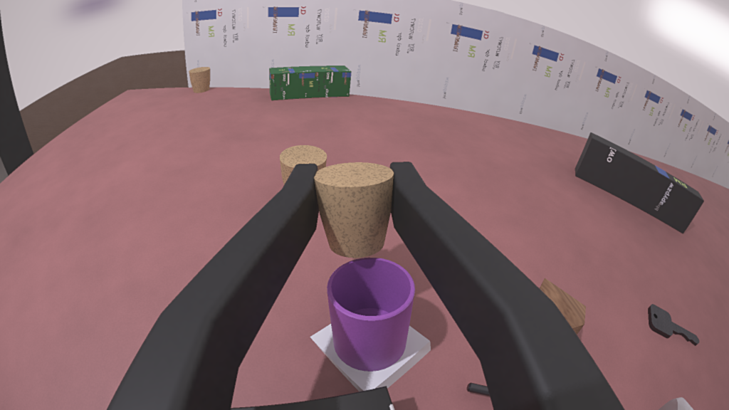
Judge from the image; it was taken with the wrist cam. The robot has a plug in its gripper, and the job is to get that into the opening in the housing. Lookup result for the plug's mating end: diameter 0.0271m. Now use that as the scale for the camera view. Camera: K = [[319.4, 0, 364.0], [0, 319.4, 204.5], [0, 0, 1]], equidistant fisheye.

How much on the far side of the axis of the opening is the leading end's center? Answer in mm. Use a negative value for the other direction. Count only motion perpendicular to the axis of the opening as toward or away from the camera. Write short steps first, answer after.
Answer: Leading end at (356, 243), opening at (370, 285)
Gap along the axis ≈ 1.7 mm
Pushed straight in, it lands at (356, 246)
Its miss has a component of 38.9 px away from the camera
Scale that way ≈ 1.79 px/mm
Offset = 38.9 / 1.79 = 21.7 mm
So: +21.7
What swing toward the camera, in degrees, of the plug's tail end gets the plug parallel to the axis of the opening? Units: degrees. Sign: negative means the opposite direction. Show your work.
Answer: If it were straight, the plug would be seen about 52° from end-on
It's seen about 60° from end-on
Its tail end leans 60 - 52 = 8° away from the camera, so its leading end points toward the camera
So: +8
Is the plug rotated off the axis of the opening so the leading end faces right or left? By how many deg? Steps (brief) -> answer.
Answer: Leading end at (356, 243)
20 mm back along its center line: (354, 196)
If it were straight, that would be at (355, 199)
The difference has a component of 1.4 px left
At about 2.73 px/mm, that's 1.4 / 2.73 = 0.5 mm
Its tail end leans asin(0.5 / 20) = 1° that way, so its leading end points right
So: Right, 1°
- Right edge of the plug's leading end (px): (384, 242)
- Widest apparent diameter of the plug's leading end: 55 px
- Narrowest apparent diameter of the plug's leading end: 28 px
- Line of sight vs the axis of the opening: 44°
